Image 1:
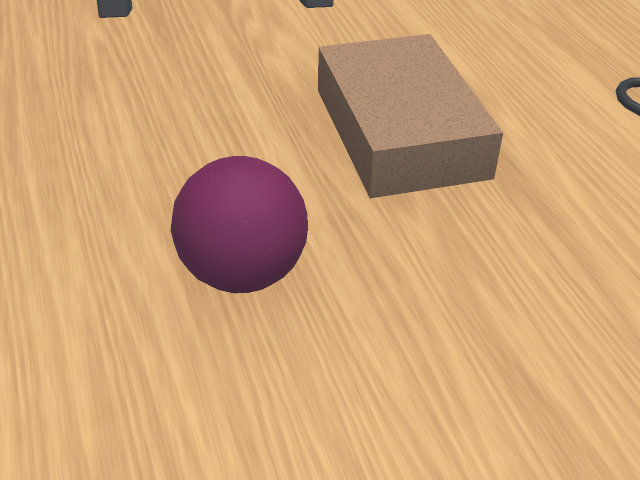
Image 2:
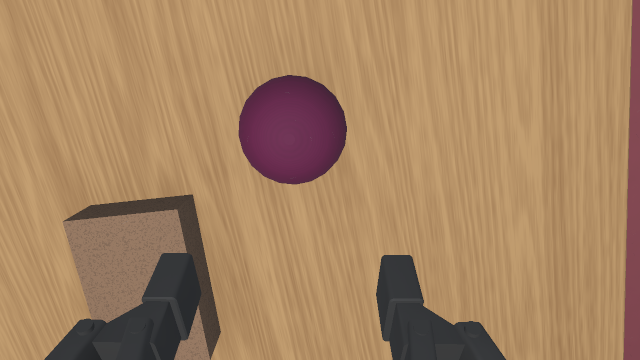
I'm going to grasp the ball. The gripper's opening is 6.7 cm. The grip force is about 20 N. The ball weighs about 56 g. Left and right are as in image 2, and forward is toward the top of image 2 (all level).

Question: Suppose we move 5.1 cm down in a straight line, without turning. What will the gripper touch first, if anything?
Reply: Nothing
